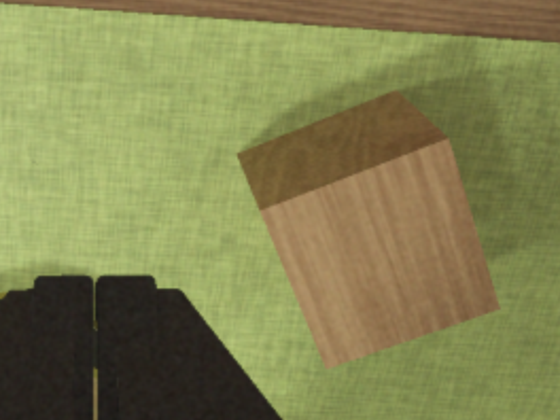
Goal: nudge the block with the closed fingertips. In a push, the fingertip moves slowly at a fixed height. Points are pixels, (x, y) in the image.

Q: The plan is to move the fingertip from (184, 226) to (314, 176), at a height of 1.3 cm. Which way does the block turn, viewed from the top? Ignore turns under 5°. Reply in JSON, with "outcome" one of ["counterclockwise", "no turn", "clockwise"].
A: {"outcome": "clockwise"}
